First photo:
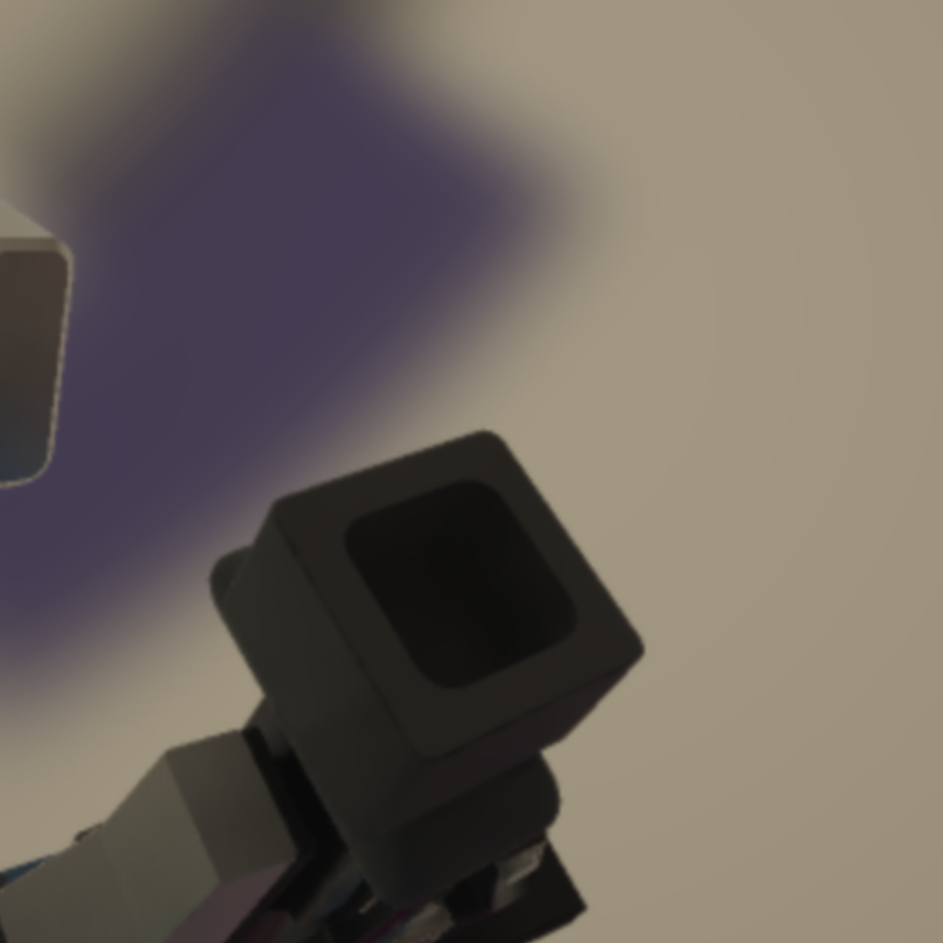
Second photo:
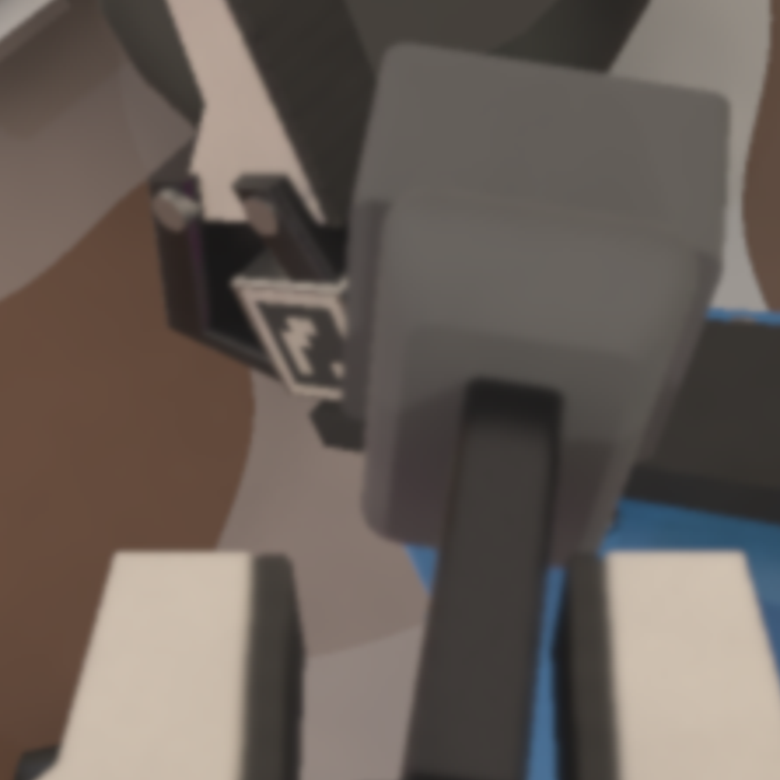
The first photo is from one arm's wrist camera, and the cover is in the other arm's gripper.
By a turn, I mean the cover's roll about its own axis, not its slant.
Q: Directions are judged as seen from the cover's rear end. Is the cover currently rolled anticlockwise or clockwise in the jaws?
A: Clockwise
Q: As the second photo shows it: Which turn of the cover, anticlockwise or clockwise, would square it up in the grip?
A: Anticlockwise
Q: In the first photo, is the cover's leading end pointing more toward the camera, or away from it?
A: Toward
